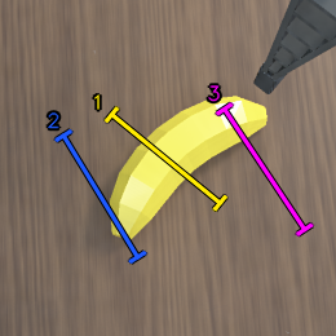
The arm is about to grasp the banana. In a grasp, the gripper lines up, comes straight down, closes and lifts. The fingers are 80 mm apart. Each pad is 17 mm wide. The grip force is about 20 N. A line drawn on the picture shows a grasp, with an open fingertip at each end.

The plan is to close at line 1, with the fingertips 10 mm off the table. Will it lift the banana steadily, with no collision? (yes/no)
yes
